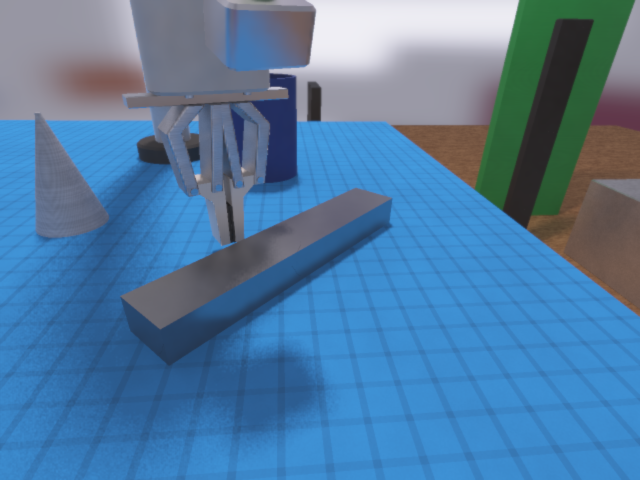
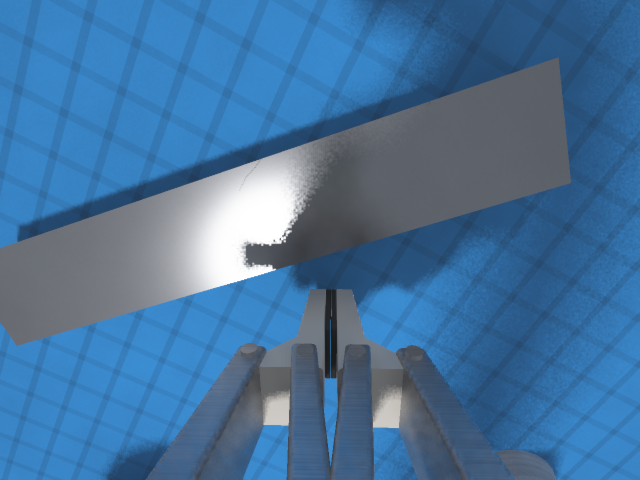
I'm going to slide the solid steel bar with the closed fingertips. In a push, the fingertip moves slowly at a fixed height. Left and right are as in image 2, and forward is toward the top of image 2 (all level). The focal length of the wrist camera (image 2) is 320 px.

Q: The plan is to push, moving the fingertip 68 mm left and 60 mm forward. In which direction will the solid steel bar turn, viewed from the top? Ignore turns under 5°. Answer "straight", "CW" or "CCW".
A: CW

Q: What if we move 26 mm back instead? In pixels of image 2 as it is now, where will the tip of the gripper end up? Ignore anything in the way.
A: (330, 364)

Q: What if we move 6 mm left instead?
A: (315, 310)

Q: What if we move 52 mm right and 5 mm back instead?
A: (459, 324)
